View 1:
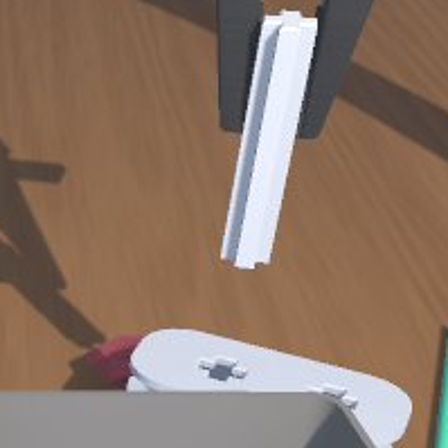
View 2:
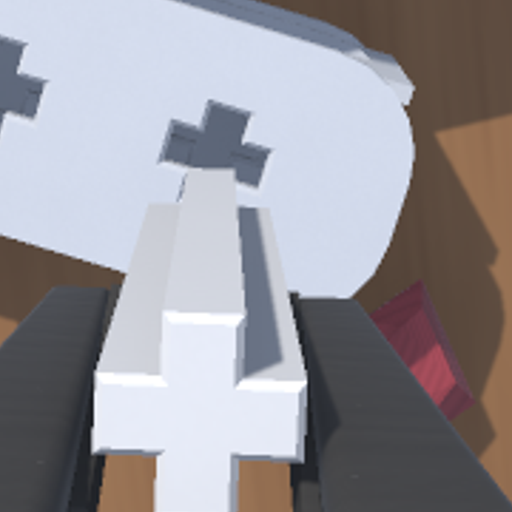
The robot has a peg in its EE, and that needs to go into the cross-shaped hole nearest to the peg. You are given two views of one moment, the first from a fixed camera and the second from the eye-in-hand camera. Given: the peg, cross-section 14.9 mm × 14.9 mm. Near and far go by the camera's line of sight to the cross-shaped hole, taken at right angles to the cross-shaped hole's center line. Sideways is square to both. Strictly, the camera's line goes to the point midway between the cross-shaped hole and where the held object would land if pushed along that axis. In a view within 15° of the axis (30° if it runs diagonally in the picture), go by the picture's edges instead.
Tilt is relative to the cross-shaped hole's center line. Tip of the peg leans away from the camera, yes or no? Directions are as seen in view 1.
Yes
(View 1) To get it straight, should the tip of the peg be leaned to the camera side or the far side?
Lean it 5° to the camera side.
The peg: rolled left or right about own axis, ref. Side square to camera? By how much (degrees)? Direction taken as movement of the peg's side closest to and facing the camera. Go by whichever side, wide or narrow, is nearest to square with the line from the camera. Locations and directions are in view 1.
Right, 4°
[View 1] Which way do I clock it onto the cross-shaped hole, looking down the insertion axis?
Clockwise
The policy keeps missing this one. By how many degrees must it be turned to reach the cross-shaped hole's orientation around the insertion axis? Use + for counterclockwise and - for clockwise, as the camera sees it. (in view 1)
-15°
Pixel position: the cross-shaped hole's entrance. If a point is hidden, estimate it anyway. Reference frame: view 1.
(221, 368)
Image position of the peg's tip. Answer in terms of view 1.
(244, 257)
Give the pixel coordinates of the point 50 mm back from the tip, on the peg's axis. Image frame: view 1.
(271, 116)
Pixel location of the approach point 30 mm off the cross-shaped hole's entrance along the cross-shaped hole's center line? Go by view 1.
(237, 290)
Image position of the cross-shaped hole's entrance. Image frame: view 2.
(216, 158)
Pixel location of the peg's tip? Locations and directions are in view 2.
(208, 227)
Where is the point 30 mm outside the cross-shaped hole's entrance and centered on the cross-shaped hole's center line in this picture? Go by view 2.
(211, 204)
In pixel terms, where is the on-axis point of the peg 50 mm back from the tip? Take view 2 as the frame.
(204, 319)
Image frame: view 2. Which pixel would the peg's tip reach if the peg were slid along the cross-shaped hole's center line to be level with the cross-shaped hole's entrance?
(215, 158)
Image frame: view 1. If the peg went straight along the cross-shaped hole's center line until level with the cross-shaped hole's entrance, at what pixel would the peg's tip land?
(221, 368)
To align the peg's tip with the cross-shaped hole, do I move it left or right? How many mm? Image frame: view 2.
0.0 mm
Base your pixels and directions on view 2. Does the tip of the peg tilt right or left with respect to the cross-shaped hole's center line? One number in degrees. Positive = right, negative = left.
-1
